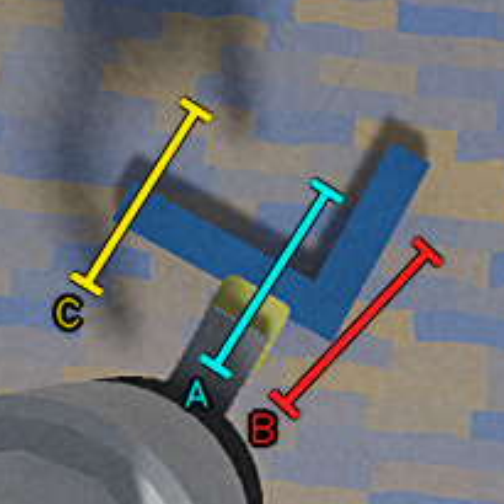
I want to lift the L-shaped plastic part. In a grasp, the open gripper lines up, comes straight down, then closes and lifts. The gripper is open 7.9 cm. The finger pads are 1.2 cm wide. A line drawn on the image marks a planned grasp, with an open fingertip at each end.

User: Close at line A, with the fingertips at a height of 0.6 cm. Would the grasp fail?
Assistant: No
